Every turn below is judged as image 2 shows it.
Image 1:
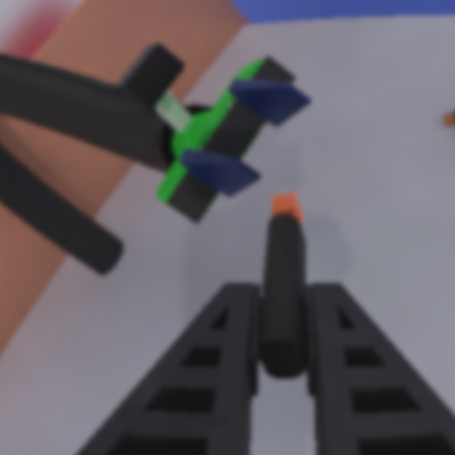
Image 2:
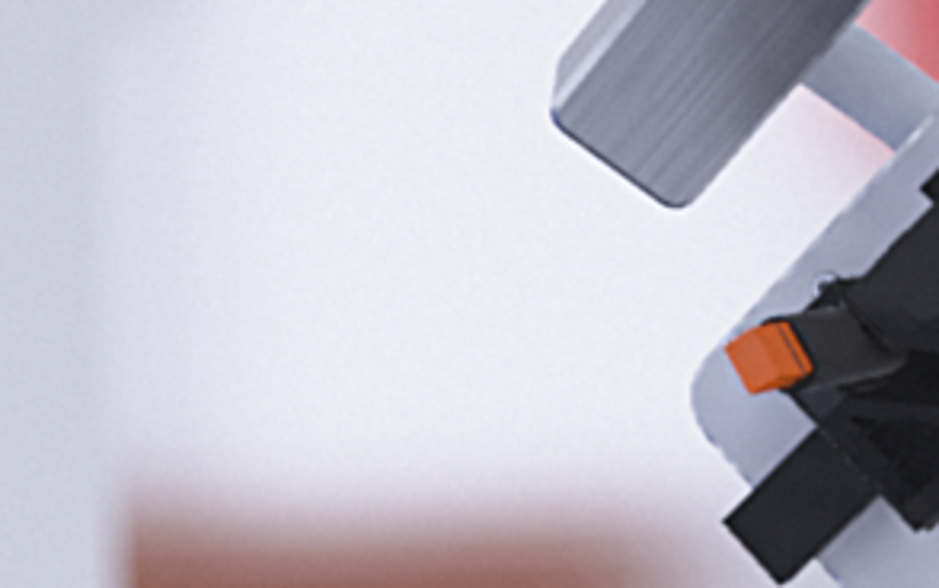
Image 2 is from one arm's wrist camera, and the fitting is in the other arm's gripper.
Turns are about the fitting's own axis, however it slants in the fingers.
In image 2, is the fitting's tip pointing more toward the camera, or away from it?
Toward

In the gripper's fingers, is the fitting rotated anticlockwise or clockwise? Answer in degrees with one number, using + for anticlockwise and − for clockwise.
-14

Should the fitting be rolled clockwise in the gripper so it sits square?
No
